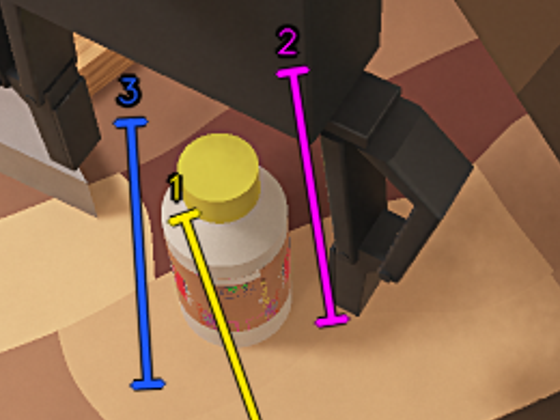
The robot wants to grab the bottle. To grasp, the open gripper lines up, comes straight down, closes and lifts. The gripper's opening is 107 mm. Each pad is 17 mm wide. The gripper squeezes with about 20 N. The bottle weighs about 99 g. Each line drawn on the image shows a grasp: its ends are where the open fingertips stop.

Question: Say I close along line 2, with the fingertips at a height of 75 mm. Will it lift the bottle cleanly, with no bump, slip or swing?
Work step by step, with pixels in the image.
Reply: Open fingertips: [292, 71] and [332, 320]
Way in: clear.
Between the pads: nothing. They close 5 mm to the side of it.
Answer: No.
